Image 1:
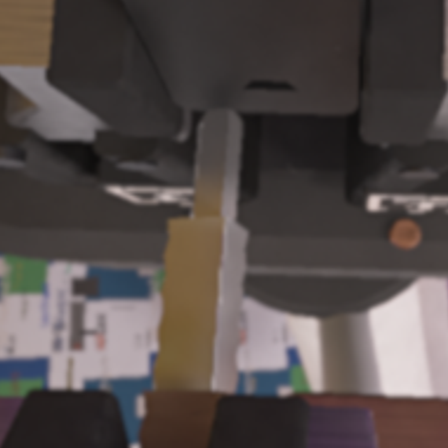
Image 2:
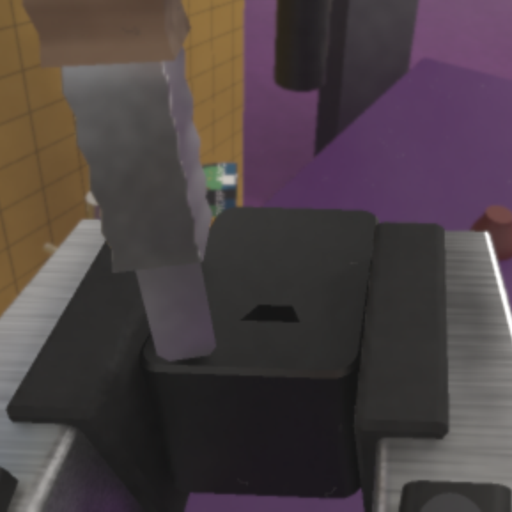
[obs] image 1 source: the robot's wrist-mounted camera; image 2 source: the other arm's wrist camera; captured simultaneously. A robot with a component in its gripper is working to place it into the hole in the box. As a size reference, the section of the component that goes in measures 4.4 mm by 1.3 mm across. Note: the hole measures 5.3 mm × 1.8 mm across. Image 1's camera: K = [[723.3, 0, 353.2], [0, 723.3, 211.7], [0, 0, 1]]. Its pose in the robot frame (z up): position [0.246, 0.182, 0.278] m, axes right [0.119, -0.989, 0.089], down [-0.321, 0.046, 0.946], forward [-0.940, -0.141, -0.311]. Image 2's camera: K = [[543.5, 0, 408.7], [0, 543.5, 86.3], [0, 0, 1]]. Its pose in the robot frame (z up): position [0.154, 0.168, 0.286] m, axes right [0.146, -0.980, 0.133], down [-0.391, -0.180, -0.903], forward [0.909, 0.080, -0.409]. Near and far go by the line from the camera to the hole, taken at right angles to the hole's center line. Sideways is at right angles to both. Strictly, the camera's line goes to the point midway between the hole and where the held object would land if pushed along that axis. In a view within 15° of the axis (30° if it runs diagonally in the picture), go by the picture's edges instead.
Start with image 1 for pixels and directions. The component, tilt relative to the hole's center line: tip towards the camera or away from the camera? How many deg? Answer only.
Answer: Towards, 1°
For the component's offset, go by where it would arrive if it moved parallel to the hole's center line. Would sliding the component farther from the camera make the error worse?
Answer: Yes
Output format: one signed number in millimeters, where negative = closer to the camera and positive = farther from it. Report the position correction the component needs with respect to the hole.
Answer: -5.6
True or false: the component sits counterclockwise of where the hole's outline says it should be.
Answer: True.
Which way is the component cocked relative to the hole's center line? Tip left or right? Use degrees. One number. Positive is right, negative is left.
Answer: -1
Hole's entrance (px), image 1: [270, 85]
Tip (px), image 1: [219, 111]
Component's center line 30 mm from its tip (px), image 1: [191, 437]
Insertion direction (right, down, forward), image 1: [0.03, -0.95, 0.31]
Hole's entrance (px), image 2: [272, 313]
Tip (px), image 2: [190, 353]
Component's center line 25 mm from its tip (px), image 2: [127, 65]
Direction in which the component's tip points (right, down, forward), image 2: [-0.02, 0.90, 0.43]
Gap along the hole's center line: 0.4 mm
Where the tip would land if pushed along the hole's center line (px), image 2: [191, 356]
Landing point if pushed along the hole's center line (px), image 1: [219, 107]
